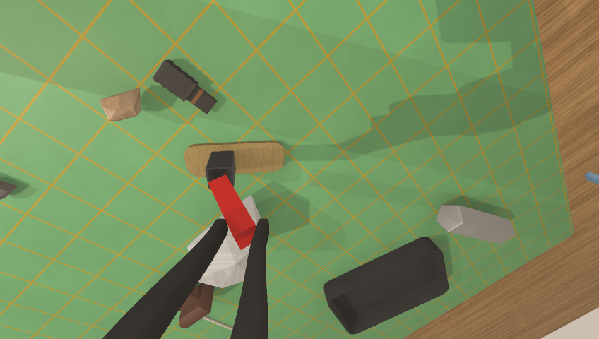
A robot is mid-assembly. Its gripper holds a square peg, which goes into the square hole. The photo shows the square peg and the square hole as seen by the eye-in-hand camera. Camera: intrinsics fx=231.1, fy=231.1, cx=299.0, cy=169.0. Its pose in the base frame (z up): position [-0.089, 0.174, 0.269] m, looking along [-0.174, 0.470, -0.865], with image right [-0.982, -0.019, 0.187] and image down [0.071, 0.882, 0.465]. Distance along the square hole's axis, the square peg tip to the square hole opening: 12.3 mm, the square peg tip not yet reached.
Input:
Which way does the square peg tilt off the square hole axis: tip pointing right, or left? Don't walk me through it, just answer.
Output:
Left

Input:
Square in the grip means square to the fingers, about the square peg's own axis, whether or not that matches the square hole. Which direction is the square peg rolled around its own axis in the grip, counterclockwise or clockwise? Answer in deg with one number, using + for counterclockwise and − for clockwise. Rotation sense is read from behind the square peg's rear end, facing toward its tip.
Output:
10

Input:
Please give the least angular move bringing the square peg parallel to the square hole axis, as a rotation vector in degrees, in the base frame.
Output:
[6, 21, 0]

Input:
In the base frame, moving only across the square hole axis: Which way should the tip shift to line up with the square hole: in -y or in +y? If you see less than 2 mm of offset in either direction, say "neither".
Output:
neither

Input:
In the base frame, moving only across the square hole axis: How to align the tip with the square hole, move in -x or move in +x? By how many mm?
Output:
1.6 mm +x

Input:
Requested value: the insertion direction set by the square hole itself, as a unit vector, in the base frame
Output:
[0.00, 0.00, -1.00]

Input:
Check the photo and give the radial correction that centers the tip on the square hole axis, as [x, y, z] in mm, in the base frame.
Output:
[1.6, 0.5, 0.0]

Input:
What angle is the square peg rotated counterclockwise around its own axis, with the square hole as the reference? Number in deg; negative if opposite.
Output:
13

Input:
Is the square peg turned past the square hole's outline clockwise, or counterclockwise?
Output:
counterclockwise

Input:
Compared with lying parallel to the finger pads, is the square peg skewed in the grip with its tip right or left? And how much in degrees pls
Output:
32° left

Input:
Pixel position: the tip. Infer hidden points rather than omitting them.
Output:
(220, 185)

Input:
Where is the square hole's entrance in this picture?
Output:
(219, 178)

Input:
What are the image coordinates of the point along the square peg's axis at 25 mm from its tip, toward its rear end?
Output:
(229, 202)

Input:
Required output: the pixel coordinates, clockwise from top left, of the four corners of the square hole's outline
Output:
(207, 170), (228, 169), (231, 185), (211, 187)

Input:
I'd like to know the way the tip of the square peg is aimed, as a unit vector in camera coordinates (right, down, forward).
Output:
[-0.52, -0.49, 0.70]

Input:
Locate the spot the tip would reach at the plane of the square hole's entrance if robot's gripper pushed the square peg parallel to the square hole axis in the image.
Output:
(221, 177)

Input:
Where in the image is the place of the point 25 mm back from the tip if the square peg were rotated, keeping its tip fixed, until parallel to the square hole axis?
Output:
(216, 202)

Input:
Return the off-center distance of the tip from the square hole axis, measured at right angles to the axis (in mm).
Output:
1.6
